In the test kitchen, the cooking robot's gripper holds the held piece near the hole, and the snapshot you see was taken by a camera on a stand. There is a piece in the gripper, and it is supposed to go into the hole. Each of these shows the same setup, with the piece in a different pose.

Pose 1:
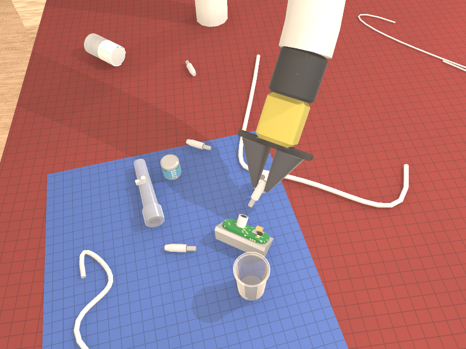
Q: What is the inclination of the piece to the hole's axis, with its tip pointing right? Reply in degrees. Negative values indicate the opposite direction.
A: -11
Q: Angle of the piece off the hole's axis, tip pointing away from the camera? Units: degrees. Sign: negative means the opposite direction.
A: 4
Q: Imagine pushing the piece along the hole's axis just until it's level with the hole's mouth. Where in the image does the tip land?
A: (246, 215)

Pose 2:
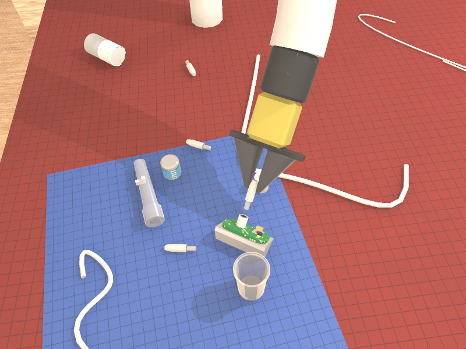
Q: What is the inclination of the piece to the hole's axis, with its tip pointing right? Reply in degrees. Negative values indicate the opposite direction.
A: 0
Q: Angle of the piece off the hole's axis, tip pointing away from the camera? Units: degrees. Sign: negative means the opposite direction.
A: 0
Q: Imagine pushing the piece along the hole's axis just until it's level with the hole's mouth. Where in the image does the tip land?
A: (243, 216)

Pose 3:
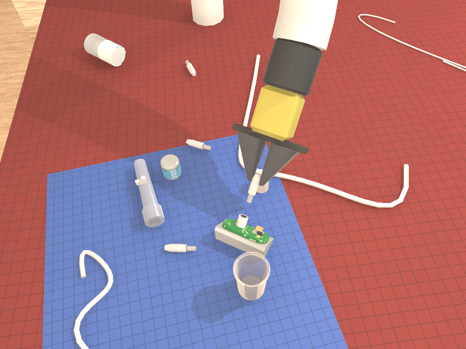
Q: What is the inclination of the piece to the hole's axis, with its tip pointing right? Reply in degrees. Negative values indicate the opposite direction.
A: -1
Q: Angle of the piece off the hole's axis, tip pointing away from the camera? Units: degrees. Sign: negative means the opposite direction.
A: 3
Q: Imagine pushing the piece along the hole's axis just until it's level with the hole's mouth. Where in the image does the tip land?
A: (244, 215)
